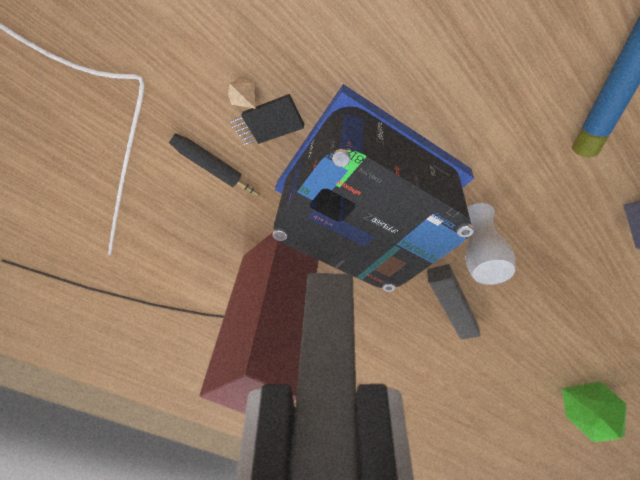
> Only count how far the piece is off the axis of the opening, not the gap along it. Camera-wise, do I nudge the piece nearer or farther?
farther
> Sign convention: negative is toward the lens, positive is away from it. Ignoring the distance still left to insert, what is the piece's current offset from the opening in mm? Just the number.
-3
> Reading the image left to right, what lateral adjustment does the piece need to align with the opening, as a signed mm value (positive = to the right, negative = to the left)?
-2 mm
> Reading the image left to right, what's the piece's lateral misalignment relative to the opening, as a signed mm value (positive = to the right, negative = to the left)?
+2 mm
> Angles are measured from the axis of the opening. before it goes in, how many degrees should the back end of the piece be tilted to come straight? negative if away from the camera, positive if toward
-5°
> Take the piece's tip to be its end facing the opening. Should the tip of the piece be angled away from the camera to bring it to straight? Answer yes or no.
no
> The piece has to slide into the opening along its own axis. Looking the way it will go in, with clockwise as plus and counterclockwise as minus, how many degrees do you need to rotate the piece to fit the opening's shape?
+33°
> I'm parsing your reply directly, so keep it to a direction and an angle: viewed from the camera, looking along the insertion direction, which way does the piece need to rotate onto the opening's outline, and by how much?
clockwise 33°
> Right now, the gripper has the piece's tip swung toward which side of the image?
Left
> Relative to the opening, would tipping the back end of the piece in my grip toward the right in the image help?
No
